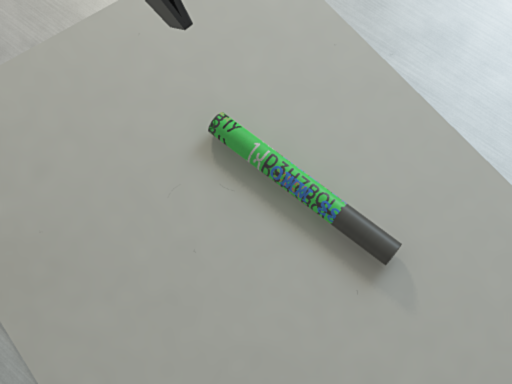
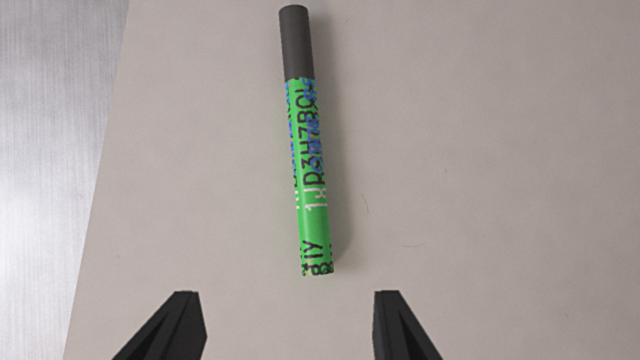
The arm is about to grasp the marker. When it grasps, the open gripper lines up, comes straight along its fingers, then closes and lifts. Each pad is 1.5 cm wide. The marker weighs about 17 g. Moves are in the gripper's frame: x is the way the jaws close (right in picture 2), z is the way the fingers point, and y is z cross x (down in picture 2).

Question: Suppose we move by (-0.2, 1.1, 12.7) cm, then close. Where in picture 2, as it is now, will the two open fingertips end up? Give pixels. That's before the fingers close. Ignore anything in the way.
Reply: (267, 144) and (345, 143)

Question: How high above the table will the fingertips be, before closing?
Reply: 1.2 cm

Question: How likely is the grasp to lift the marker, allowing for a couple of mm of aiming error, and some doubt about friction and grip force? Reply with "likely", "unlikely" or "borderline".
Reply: likely

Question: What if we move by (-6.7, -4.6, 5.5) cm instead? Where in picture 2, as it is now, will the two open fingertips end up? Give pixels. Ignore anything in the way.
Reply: (8, 68) and (138, 66)

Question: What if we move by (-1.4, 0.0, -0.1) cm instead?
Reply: (143, 316) and (312, 316)

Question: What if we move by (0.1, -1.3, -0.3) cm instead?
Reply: (195, 282) and (381, 281)

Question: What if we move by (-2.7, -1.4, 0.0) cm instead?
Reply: (73, 270) and (252, 269)
